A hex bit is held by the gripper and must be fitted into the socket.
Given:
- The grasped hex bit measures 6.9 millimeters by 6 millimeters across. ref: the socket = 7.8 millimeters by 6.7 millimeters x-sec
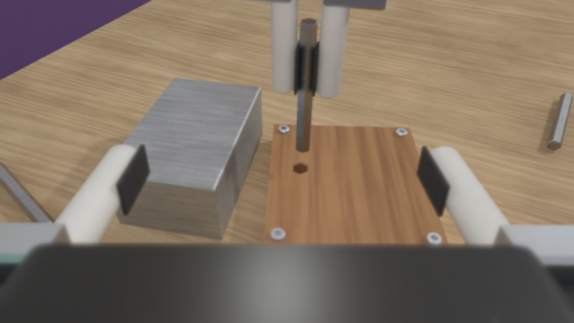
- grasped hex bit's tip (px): (302, 148)
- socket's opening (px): (300, 167)
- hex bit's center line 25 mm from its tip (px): (305, 102)
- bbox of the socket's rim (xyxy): [292, 162, 307, 172]
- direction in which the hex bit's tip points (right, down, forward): [-0.01, 0.74, 0.67]

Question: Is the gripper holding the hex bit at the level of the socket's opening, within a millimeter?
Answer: no
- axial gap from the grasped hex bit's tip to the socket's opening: 11.6 mm
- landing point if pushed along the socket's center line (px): (301, 167)
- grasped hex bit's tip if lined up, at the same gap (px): (301, 148)

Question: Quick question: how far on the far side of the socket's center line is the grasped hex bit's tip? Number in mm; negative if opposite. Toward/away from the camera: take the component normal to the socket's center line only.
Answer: 0.0

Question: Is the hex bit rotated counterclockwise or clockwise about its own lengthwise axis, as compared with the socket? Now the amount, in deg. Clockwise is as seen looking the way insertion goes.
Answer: 8° clockwise
